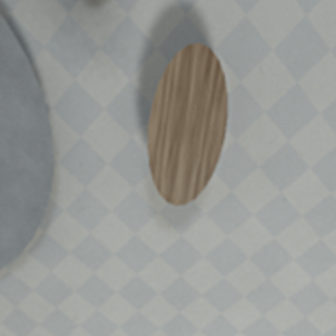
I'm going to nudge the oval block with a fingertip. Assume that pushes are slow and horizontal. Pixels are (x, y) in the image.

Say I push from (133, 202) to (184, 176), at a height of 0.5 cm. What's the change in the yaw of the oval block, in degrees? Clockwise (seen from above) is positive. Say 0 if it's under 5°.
-23
